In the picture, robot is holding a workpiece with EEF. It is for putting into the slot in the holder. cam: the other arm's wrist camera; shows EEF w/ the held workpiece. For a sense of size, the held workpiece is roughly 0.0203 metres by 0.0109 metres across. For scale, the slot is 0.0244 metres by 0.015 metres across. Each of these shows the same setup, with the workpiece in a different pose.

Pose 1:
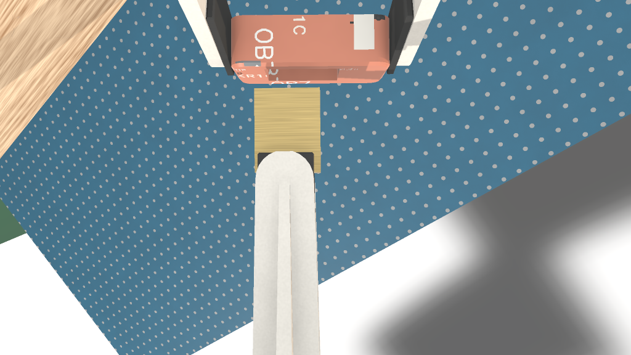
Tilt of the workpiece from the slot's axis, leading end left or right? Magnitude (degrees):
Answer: 0°
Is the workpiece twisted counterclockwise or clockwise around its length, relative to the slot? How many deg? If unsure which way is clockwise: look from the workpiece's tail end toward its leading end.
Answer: Counterclockwise, 1°

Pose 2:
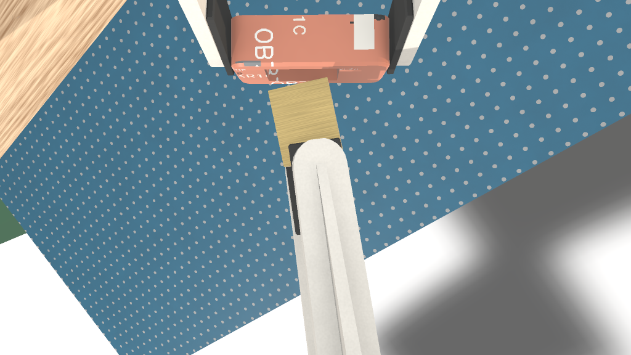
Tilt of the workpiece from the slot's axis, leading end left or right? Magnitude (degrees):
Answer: Left, 11°
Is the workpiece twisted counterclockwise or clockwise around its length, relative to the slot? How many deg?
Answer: Counterclockwise, 6°

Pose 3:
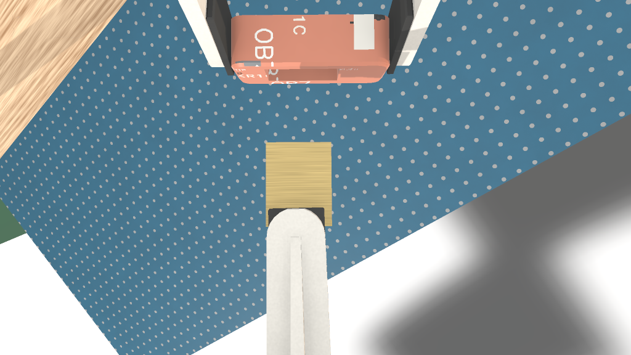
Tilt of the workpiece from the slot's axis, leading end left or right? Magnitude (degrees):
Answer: 0°
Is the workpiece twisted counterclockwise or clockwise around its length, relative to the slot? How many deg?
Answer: Clockwise, 1°

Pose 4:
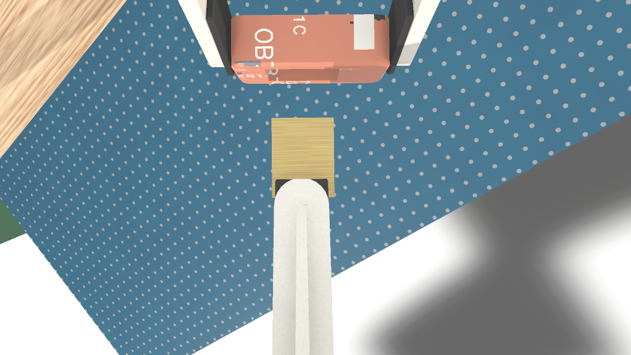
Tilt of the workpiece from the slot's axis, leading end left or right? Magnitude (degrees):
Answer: 0°
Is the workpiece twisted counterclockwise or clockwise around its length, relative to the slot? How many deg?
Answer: 0°

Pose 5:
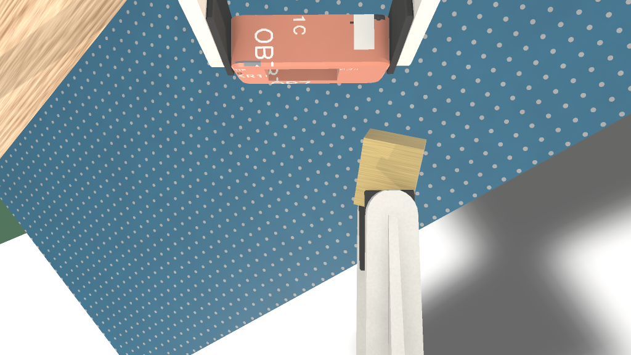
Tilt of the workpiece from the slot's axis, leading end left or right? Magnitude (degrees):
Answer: Right, 8°
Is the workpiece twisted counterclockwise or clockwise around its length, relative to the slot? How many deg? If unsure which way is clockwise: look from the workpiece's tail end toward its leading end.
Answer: Counterclockwise, 18°

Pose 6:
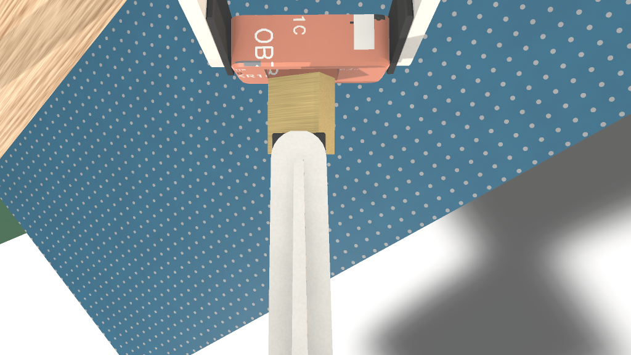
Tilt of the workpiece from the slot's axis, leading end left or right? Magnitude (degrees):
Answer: Right, 1°
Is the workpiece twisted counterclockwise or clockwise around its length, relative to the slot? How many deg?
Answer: Counterclockwise, 31°
